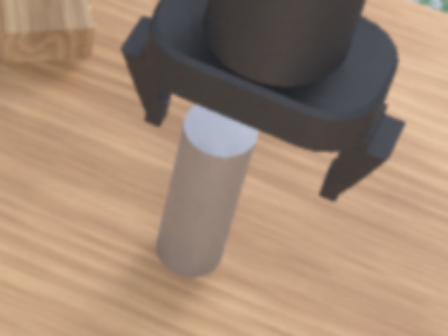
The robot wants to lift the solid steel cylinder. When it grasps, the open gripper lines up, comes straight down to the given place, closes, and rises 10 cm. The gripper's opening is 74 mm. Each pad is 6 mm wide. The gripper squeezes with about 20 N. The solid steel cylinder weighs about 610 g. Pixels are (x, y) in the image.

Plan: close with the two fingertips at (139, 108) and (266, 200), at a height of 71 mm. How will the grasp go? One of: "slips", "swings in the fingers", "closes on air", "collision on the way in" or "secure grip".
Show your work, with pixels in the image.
Way in: clear.
The fingers overlap it by 23 mm from their tips.
Width at the pads: 33 mm
Once gripped, the pads press on it about 5° from head-on.
Weight: about 610 g
Center of mass: (204, 192), 0 mm horizontally from the middle of where it's gripped
The pads can hold that.
Answer: secure grip
